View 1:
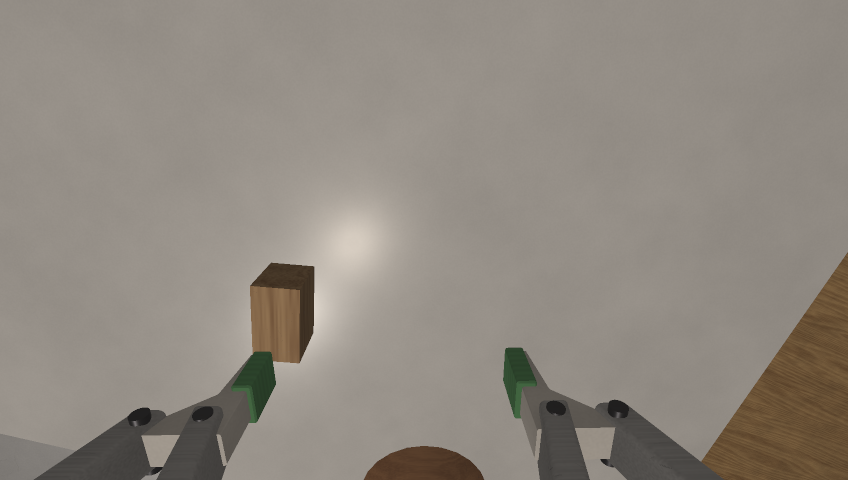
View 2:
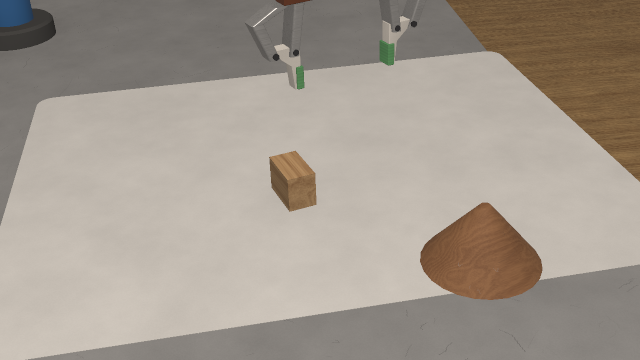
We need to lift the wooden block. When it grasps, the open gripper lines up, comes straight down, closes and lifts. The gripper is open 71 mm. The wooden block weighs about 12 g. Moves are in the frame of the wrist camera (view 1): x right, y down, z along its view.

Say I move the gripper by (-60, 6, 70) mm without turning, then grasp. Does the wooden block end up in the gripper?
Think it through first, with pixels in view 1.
Open fingertips: (201, 335) and (349, 333)
Their height above the table: 14 mm
Way in: clear.
The fingers overlap it by 13 mm from their tips.
Width at the pads: 22 mm
Once gripped, the pads press on it about 5° from head-on.
Weight: about 12 g
Center of mass: (284, 311), 12 mm horizontally from the middle of where it's gripped
The pads can hold that.
Answer: Yes

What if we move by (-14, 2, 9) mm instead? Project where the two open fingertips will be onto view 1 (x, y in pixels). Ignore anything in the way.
(240, 364) and (455, 361)

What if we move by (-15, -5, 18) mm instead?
(250, 338) and (451, 335)
